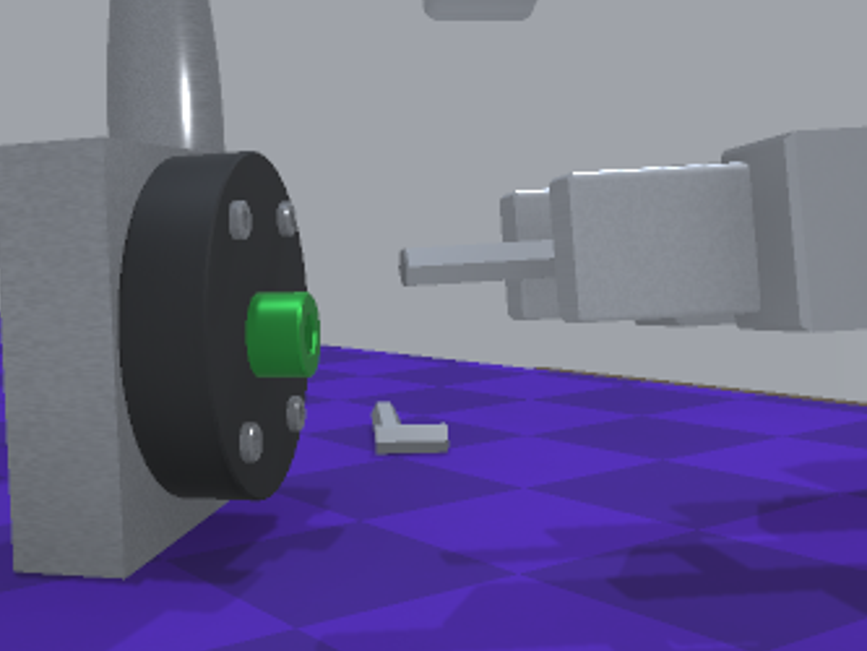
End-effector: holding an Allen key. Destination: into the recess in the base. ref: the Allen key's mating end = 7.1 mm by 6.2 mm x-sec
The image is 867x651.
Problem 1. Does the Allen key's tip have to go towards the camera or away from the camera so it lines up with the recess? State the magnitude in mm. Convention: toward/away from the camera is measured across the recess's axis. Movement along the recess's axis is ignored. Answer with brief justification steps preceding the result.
Tip at (402, 267), recess at (310, 334)
Gap along the axis ≈ 18.3 mm
Pushed straight in, it lands at (295, 271)
Its miss has a component of 13.6 px towards the camera
Scale that way ≈ 1.5 px/mm
Offset = 13.6 / 1.5 = 9.1 mm
So: 9.1 mm away
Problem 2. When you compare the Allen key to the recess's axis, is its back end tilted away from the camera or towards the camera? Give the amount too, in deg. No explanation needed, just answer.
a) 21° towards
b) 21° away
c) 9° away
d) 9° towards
b
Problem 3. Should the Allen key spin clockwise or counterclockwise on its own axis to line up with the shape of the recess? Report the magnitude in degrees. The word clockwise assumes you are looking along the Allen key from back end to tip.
Unclear from this view: probably between 5° clockwise and 23° counterclockwise. A closer look or another angle would help.
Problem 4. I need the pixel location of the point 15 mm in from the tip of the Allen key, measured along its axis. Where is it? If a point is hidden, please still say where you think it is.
(492, 262)
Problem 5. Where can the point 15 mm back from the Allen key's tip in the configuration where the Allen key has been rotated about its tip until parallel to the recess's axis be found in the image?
(496, 264)
